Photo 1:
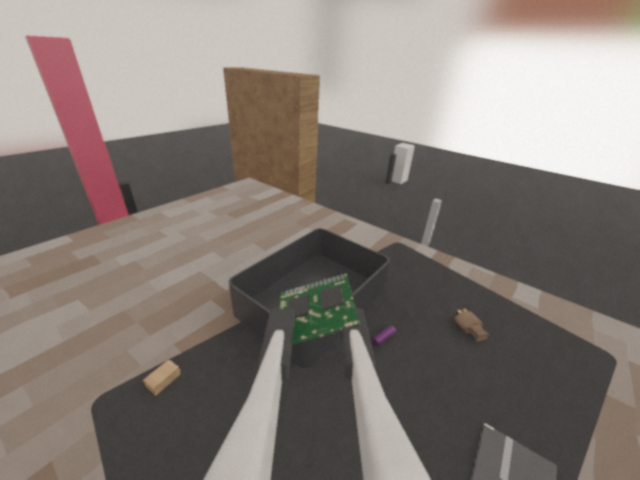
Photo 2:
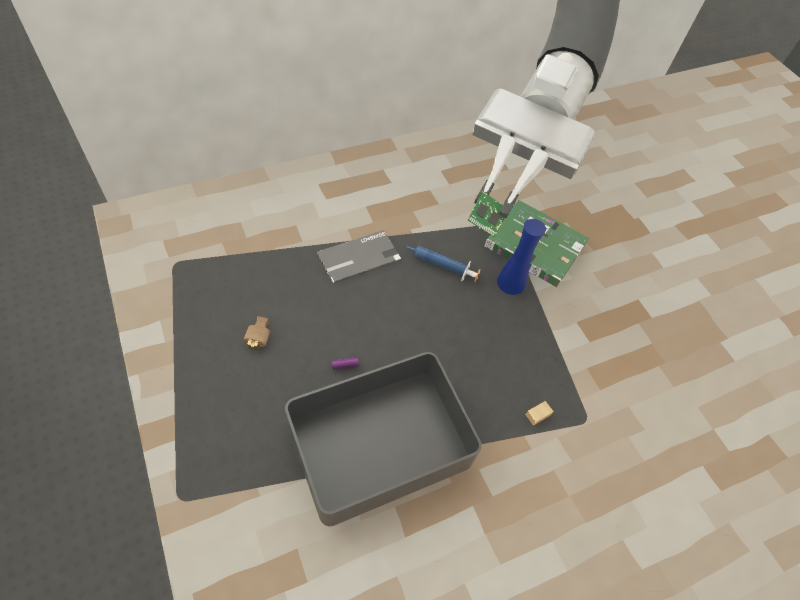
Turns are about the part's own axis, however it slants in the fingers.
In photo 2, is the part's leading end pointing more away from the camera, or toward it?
toward
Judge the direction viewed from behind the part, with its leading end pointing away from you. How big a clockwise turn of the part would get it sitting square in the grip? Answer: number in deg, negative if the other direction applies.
+17
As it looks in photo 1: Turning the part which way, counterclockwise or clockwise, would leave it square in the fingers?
clockwise
